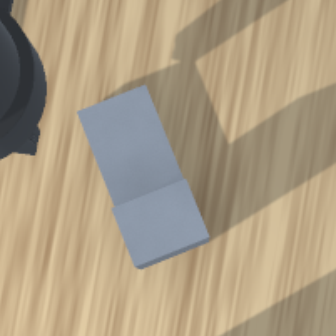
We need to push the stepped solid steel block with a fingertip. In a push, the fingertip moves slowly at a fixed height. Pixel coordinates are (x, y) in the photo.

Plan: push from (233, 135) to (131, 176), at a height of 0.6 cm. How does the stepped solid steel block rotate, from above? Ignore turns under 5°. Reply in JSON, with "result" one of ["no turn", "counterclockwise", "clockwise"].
{"result": "counterclockwise"}
